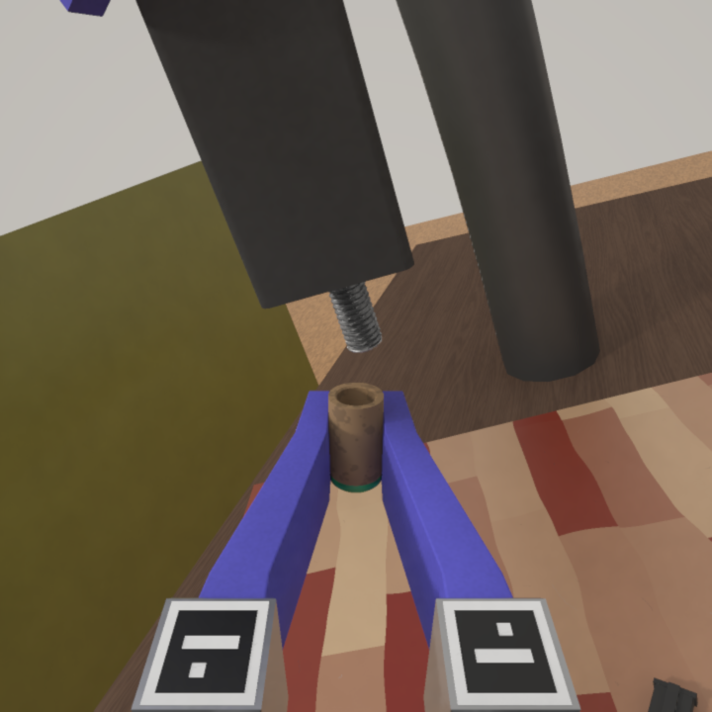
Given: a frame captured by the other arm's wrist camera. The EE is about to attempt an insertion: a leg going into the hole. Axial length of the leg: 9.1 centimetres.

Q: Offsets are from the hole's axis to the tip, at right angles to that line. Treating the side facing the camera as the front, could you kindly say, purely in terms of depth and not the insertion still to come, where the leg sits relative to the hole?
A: In front of it
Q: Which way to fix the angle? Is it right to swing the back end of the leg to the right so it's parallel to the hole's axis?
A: Yes
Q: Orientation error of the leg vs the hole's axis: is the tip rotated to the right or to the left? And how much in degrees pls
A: Right, 16°
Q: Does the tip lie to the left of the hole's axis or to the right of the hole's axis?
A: Right
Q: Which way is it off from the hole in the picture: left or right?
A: Right
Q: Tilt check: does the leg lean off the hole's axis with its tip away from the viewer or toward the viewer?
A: Away
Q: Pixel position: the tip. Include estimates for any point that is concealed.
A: (365, 343)
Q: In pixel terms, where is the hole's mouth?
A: (355, 395)
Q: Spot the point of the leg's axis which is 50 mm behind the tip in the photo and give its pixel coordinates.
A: (284, 99)
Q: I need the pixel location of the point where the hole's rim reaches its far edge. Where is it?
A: (356, 386)
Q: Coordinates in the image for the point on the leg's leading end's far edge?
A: (364, 334)
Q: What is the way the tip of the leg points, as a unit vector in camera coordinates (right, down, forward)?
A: [0.28, 0.81, 0.51]
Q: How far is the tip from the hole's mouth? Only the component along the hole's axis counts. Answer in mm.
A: 15.3 mm
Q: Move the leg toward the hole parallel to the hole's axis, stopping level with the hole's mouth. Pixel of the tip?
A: (364, 405)
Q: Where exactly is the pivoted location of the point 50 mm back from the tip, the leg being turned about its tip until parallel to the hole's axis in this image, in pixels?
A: (367, 84)
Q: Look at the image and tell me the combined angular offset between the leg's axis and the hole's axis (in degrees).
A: 18°
